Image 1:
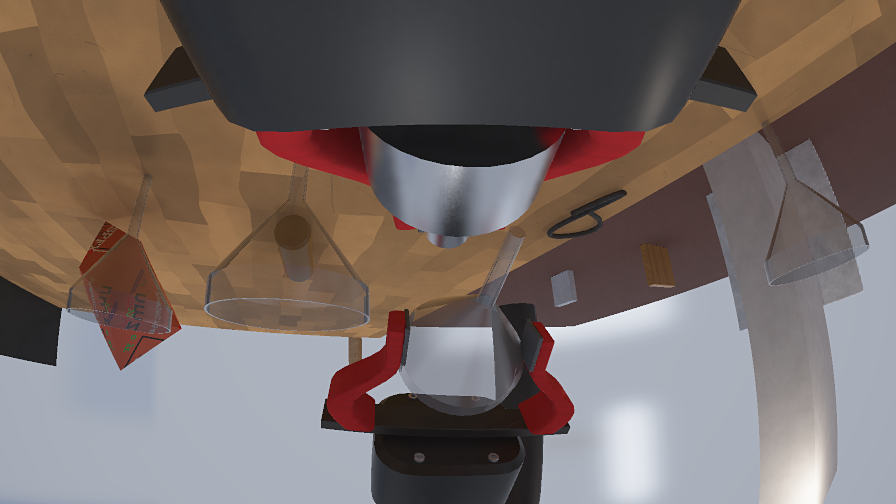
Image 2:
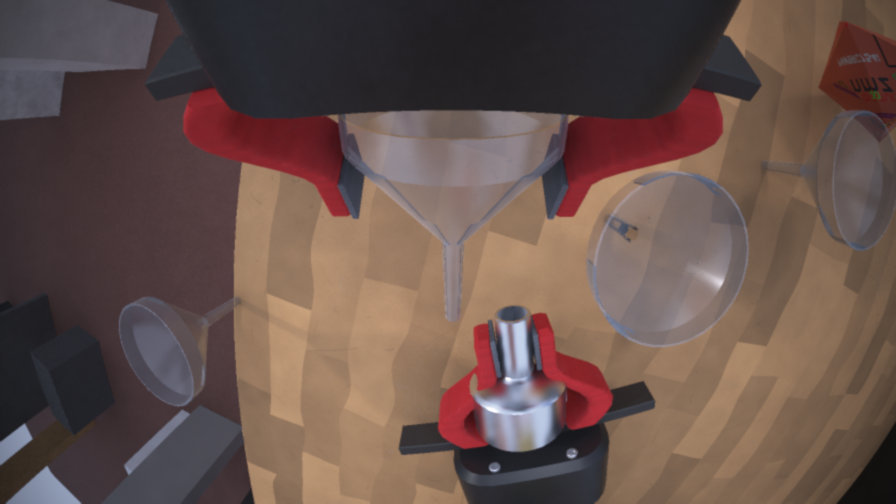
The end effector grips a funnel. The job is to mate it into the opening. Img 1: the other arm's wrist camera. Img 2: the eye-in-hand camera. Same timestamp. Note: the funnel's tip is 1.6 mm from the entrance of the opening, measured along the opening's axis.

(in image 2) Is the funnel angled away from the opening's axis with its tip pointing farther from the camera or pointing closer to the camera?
farther
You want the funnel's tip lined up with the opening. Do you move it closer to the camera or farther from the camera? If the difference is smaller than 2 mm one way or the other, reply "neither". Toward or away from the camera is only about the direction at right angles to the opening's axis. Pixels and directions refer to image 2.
neither
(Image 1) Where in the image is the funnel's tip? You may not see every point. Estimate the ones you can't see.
(517, 231)
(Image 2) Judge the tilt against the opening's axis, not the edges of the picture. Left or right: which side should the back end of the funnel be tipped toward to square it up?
Left
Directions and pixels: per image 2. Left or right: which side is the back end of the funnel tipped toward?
Right
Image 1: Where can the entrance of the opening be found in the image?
(447, 228)
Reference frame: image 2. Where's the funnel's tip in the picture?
(452, 316)
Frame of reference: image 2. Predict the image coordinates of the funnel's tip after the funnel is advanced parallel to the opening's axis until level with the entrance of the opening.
(453, 320)
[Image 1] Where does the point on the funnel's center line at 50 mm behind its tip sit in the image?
(475, 321)
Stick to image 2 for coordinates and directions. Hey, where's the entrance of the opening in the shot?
(512, 313)
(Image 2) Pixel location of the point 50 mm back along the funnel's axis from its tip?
(453, 201)
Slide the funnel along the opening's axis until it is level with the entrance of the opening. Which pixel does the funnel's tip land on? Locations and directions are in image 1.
(518, 229)
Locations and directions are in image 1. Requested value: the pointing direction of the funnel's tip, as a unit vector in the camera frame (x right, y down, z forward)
[0.21, -0.69, -0.69]
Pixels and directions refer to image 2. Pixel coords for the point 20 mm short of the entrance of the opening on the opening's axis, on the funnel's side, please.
(507, 264)
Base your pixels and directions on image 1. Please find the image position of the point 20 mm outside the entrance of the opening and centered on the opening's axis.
(443, 256)
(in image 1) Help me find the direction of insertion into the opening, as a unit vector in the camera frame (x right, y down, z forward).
[0.06, -0.43, -0.90]
